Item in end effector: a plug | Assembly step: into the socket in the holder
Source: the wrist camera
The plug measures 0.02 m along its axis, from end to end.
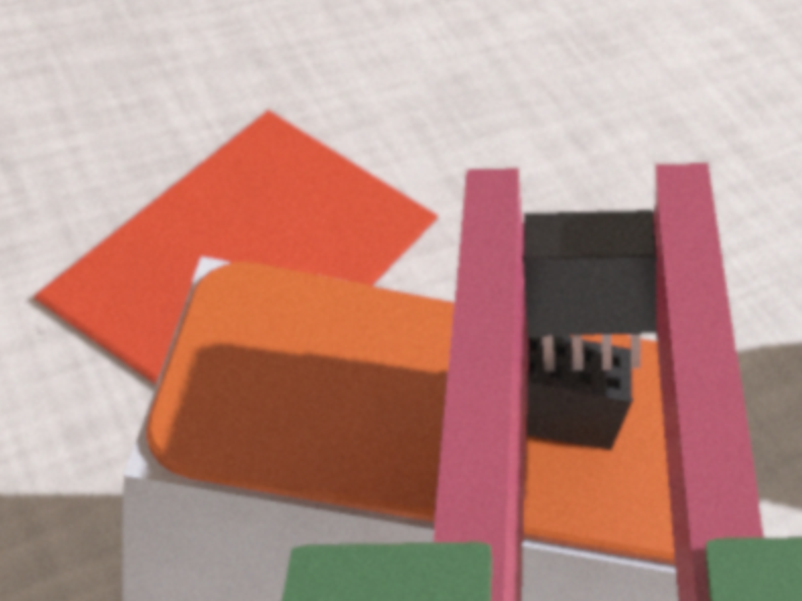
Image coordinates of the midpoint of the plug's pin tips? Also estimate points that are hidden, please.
(592, 355)

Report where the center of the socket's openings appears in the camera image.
(572, 363)

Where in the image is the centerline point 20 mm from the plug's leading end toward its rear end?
(588, 234)

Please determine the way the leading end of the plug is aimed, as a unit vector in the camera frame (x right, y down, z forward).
[0.05, 0.80, 0.60]

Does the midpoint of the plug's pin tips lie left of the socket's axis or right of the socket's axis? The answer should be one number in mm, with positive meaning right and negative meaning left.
+2

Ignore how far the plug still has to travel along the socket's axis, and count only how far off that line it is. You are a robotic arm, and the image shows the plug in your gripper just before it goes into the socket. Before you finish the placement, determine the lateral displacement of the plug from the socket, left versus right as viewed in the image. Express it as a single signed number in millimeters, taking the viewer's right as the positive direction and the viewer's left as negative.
+2 mm

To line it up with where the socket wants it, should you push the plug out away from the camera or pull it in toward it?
Pull in

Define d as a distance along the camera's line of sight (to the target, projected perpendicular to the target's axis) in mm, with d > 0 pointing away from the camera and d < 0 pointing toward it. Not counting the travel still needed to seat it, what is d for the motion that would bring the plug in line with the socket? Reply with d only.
-1

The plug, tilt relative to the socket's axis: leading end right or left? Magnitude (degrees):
right, 15°

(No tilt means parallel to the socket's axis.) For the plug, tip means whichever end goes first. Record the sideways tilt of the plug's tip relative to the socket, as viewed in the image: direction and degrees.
Right, 15°

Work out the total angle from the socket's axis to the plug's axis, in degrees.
16°
